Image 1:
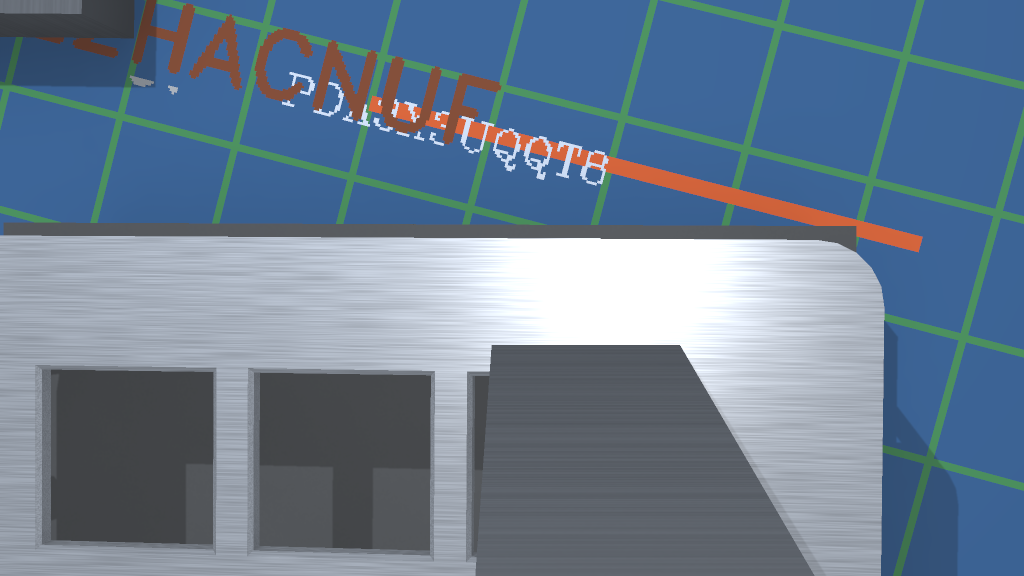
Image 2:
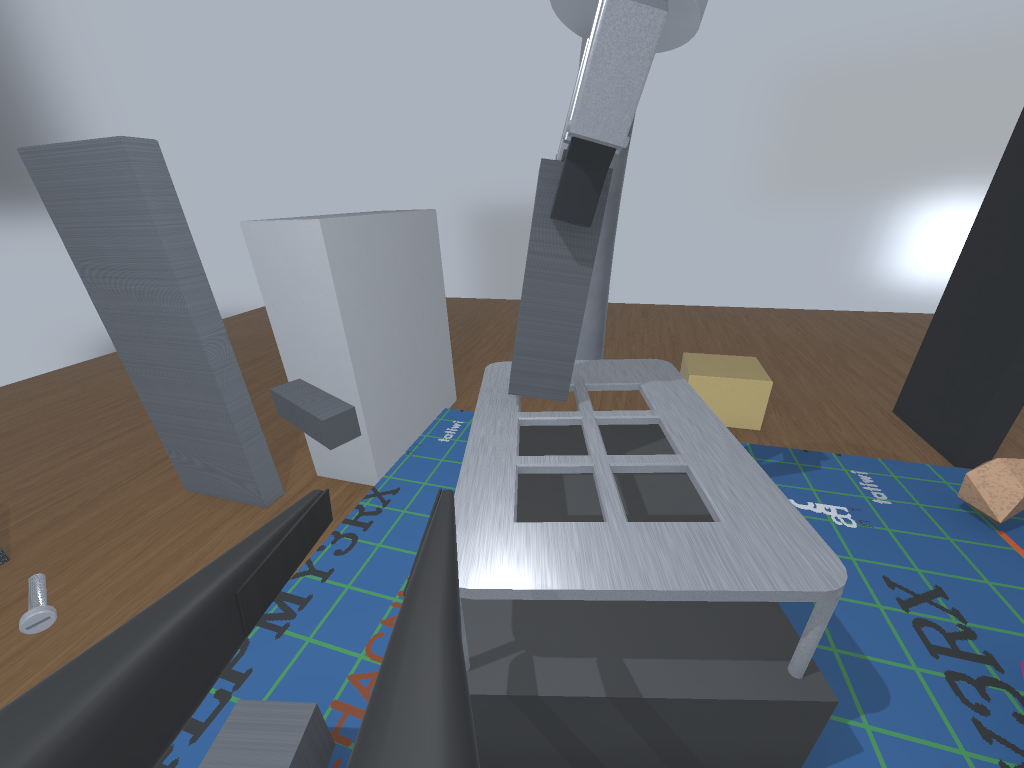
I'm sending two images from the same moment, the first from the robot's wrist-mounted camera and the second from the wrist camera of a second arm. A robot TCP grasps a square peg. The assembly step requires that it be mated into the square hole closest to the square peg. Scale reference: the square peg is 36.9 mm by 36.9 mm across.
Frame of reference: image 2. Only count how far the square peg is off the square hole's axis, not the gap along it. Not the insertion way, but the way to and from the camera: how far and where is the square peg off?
4 mm too far from the camera
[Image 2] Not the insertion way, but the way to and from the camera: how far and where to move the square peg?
4 mm closer to the camera
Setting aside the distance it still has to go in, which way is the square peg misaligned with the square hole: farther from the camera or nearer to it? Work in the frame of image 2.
Farther
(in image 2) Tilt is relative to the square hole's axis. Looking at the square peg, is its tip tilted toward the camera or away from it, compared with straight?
toward
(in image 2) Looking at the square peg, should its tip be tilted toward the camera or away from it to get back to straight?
away
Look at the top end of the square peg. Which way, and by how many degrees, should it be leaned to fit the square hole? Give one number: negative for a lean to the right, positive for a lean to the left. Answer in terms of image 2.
+9°
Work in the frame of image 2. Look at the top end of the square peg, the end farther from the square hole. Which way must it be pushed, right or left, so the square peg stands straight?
Left
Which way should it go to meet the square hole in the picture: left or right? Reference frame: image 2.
Right
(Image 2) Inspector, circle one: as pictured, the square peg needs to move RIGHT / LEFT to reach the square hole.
Right
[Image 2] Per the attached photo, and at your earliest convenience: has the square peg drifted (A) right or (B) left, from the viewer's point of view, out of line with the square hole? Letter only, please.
B
